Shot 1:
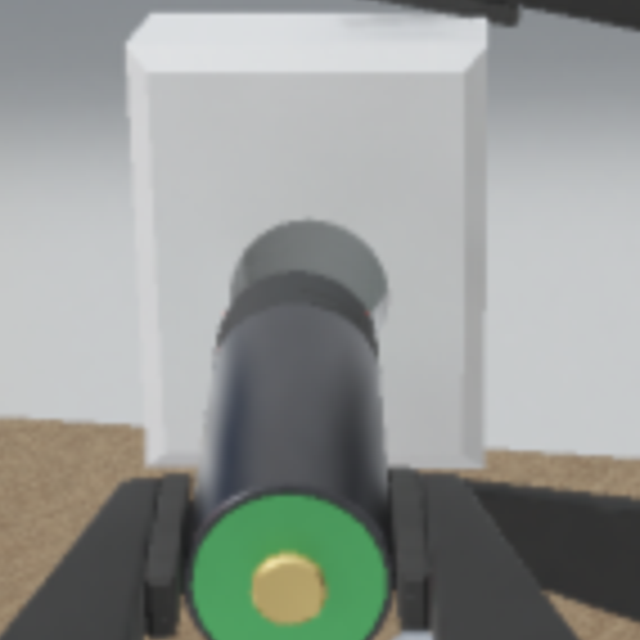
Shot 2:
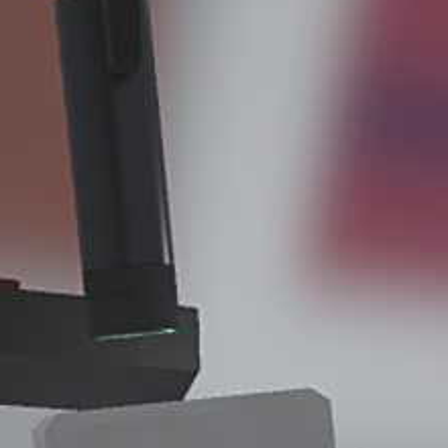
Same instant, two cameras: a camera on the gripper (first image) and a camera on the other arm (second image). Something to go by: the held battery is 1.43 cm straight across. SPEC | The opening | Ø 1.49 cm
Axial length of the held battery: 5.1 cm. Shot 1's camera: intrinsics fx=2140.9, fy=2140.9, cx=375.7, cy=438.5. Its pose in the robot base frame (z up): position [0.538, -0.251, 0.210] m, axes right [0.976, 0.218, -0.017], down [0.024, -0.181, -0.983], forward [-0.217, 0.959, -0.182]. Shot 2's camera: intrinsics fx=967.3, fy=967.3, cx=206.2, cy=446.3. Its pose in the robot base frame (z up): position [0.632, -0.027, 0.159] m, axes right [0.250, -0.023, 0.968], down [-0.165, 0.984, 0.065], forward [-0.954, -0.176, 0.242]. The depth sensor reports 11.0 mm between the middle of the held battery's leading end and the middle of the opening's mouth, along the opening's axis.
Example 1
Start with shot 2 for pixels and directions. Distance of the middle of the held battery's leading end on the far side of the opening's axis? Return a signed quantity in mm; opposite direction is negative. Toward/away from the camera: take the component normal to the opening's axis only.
0
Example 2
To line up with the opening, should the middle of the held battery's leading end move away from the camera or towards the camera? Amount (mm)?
0 mm
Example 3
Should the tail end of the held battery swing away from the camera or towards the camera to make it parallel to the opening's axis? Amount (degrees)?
Away, 4 deg
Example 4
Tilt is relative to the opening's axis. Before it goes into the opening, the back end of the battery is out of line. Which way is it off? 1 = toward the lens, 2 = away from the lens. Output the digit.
1
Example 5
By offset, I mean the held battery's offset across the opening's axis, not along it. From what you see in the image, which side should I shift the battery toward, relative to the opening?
The right
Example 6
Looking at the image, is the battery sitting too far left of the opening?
Yes
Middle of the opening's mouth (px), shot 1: [309, 297]
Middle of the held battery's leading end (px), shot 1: [297, 347]
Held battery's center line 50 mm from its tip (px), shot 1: [289, 584]
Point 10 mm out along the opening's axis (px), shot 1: [301, 329]
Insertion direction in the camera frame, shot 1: [0.04, -0.35, 0.94]
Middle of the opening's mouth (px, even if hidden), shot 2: [151, 405]
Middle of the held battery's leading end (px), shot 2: [135, 335]
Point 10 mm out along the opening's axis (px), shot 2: [144, 340]
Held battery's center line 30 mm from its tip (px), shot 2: [114, 136]
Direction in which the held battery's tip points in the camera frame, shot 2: [0.10, 0.99, 0.10]
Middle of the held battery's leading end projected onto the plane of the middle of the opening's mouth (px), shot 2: [142, 406]
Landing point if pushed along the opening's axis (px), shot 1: [306, 310]
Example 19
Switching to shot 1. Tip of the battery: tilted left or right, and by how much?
Left by 4°
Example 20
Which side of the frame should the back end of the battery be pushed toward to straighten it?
Left
